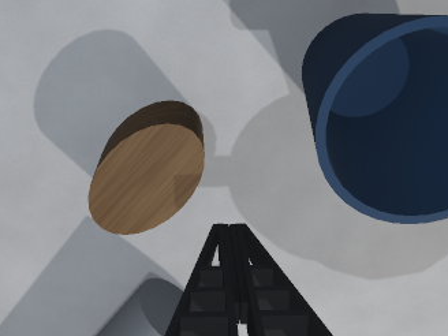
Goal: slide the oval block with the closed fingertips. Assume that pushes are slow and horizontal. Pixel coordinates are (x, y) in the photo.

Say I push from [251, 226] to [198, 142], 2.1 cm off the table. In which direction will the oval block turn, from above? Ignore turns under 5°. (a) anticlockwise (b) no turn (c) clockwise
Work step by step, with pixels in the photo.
In the photo, it goes mostly up.
The center of mass is at [148, 166]. Projected to the push's height, it's at [147, 172].
The push's line passes right of the center of mass.
Pushing up, right of the center of mass, turns it counterclockwise.
Answer: a
